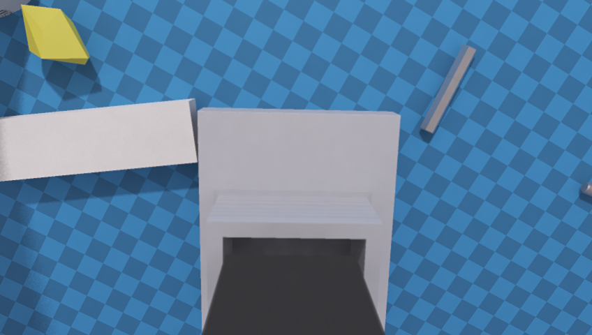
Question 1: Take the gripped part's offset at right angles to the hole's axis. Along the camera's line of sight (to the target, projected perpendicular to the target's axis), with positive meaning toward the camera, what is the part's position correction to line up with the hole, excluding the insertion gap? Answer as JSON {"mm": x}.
{"mm": 1}
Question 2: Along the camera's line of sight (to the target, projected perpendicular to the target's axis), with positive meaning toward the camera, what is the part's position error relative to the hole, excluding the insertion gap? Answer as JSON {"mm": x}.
{"mm": -1}
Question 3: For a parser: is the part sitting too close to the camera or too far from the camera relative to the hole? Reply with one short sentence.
It is too far from the camera.
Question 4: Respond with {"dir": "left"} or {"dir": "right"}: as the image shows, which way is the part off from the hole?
{"dir": "left"}
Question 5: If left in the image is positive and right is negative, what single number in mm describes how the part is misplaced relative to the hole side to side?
+1 mm
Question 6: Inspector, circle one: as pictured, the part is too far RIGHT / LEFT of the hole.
Left
